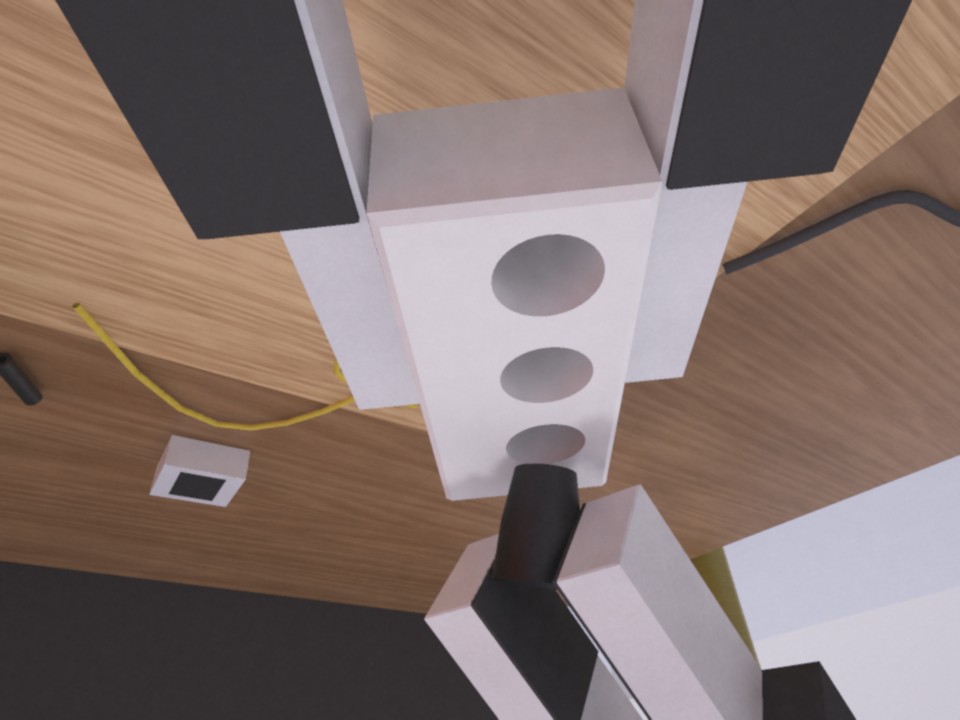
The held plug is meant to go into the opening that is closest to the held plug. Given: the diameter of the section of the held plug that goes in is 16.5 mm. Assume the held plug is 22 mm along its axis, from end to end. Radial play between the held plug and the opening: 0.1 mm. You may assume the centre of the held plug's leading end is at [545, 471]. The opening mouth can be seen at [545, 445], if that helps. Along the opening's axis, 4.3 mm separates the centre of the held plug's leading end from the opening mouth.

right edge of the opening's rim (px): [585, 439]
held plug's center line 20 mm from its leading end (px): [537, 571]
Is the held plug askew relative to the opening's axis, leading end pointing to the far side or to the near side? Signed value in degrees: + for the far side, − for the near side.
-13
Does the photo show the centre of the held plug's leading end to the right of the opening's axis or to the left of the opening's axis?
left
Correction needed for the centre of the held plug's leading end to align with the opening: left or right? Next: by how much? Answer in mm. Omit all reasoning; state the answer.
right, 1 mm
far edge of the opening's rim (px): [548, 463]
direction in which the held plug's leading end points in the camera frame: [0.12, -0.91, 0.39]
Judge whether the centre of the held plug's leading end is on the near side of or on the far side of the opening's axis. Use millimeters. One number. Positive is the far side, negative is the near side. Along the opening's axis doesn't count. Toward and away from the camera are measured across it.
3
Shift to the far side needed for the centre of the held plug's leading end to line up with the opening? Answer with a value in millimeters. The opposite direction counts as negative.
-3
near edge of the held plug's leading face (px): [542, 463]
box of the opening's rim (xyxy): [506, 424, 585, 464]
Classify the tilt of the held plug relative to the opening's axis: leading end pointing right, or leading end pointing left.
right
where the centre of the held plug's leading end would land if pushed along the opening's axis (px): [542, 453]
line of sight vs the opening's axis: 61 degrees
